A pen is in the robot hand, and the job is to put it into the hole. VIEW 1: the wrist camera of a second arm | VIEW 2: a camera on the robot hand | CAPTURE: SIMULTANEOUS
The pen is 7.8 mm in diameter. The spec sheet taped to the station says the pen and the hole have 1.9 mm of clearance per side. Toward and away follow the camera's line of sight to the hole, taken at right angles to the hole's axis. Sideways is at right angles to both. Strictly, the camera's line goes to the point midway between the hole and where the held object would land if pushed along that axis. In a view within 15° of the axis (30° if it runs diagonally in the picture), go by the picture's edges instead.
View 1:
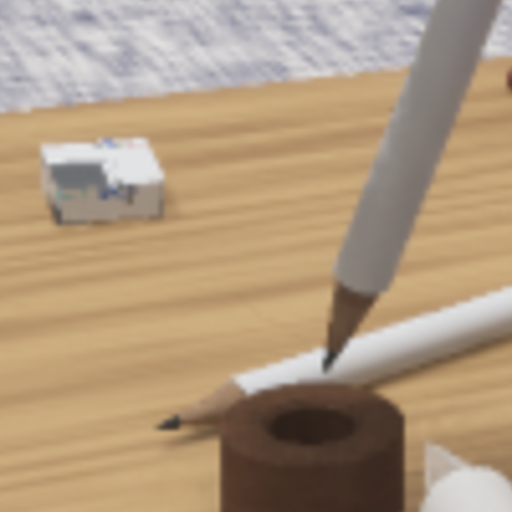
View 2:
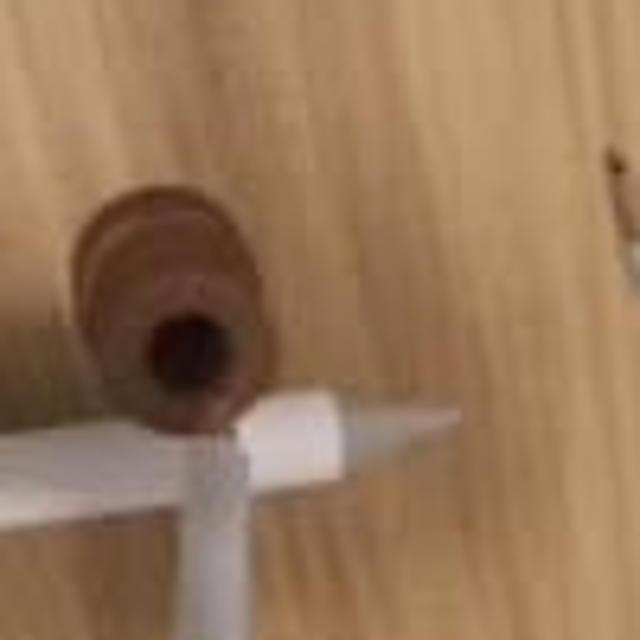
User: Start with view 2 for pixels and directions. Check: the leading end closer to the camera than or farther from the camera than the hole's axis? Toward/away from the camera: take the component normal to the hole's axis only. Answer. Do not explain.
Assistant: farther

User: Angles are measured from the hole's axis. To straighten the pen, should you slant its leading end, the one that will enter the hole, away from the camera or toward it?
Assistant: away

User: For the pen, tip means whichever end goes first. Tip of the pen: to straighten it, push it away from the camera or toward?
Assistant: Away

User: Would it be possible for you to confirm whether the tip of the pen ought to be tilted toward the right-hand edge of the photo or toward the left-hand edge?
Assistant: It ought to be tilted toward the left-hand edge.

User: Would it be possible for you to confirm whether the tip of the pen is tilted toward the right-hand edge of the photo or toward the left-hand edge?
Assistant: It is tilted toward the right-hand edge.

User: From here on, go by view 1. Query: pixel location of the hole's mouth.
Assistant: (312, 420)

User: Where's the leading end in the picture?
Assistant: (325, 370)

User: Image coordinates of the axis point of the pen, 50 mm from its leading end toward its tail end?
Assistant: (453, 42)

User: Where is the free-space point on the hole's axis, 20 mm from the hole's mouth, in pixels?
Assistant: (314, 278)

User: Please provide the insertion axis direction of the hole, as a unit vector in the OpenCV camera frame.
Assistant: [-0.05, 0.96, 0.29]

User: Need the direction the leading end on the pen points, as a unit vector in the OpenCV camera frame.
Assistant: [-0.36, 0.86, 0.35]

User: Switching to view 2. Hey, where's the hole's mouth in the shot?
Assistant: (189, 357)

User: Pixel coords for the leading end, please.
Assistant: (219, 385)

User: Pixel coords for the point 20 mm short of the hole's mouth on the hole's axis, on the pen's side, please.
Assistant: (210, 417)

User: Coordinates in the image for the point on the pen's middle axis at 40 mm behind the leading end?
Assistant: (210, 612)

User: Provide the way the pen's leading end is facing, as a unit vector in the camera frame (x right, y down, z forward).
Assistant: [0.16, -0.65, 0.74]

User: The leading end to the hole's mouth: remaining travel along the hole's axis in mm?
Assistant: 5.4 mm

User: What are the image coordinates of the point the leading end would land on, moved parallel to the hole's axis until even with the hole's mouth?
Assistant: (213, 369)

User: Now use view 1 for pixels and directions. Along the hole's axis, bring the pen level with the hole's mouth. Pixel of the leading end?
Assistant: (324, 408)

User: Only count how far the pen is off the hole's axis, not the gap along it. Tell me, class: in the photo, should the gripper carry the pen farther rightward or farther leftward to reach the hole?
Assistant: It should carry it farther leftward.

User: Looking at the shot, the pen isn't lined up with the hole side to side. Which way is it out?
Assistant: Right
